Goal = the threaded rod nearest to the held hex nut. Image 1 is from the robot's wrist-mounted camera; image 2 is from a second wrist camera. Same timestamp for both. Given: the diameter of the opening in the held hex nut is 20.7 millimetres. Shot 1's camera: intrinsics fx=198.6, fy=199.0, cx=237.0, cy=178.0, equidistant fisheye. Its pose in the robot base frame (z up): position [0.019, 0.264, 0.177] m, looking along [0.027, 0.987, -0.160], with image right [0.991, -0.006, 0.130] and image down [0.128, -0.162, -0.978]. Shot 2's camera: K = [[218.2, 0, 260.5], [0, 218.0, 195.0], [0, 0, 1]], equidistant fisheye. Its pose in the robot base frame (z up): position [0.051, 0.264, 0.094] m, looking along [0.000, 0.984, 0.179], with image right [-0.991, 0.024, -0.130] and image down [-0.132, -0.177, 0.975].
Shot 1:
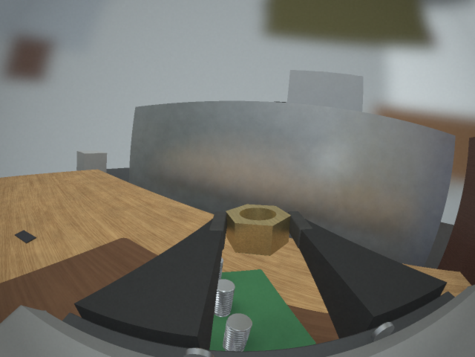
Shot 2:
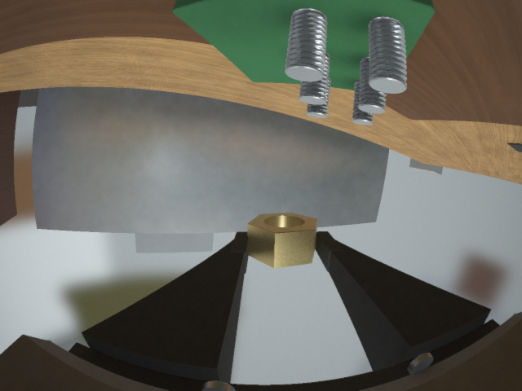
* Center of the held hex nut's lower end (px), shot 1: (256, 240)
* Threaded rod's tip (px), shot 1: (239, 321)
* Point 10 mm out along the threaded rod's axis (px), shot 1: (241, 313)
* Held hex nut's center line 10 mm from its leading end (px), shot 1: (257, 225)
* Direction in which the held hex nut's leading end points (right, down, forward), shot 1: [0.00, 0.99, 0.17]
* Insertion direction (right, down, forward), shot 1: [-0.13, 0.98, 0.16]
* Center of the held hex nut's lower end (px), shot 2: (284, 221)
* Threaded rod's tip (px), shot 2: (304, 75)
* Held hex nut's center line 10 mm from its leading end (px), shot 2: (283, 239)
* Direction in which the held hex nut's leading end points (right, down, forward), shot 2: [0.00, -0.99, -0.17]
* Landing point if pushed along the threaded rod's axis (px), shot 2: (304, 74)
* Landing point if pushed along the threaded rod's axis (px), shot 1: (239, 321)
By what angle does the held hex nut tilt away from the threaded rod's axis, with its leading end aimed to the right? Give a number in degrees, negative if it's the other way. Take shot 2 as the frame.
-7.3
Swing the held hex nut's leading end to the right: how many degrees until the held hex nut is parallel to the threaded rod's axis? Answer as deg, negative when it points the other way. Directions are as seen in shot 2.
7.3
